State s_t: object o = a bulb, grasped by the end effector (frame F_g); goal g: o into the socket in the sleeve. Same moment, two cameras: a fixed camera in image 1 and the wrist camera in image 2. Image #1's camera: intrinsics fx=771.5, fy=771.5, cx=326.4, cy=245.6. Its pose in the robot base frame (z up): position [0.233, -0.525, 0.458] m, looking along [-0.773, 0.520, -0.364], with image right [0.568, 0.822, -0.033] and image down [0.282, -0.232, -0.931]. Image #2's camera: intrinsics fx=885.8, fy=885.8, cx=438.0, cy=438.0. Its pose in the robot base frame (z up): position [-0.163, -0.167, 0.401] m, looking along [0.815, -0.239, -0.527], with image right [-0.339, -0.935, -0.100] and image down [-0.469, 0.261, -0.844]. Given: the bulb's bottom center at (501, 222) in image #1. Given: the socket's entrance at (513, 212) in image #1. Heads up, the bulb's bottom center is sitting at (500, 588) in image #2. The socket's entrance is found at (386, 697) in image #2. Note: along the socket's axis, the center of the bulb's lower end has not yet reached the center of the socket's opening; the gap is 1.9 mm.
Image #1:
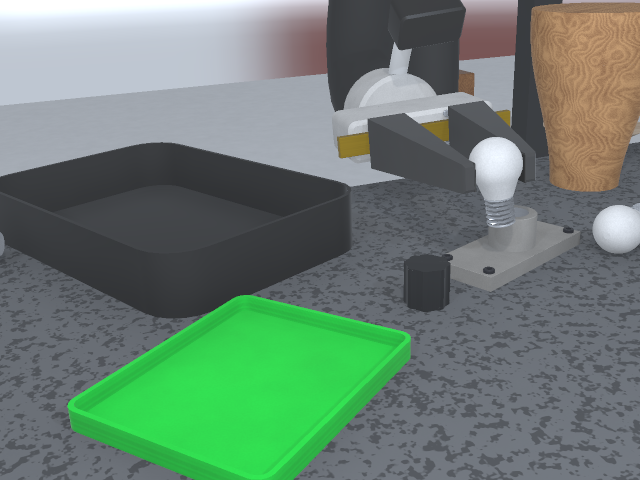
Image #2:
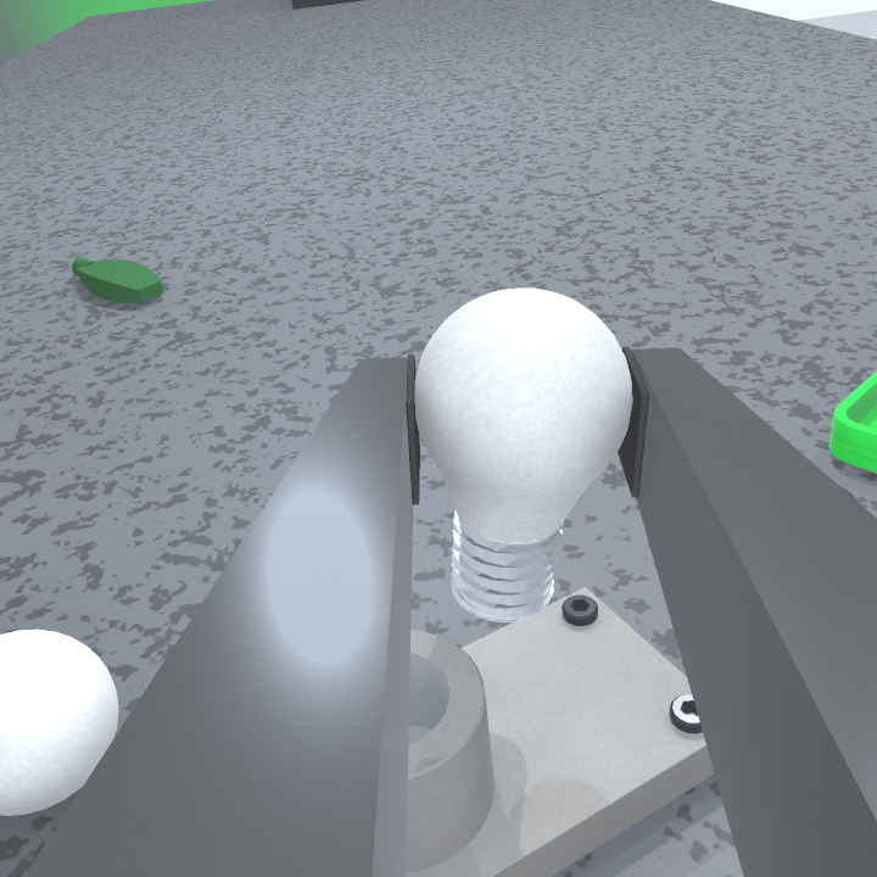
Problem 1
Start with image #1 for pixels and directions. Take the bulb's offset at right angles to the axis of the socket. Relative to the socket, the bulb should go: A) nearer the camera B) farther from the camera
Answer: B
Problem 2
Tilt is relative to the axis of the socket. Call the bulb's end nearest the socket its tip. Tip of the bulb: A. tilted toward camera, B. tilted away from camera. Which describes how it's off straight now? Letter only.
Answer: B
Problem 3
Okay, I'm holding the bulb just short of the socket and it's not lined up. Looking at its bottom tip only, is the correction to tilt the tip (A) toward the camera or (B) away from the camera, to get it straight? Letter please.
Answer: A
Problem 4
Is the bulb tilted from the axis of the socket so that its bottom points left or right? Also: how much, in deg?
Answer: 8° right
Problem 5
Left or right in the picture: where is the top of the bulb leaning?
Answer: Left
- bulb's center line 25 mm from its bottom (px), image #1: (497, 182)
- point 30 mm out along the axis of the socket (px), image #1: (516, 164)
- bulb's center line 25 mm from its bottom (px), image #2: (514, 461)
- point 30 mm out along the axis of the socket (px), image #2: (355, 535)
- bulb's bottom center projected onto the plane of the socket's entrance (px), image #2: (501, 597)
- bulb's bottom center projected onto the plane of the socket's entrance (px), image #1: (501, 225)
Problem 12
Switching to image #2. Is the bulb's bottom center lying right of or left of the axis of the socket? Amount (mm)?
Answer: 19.6 mm right
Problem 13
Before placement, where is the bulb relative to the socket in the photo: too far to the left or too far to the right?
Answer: It's too far to the right.
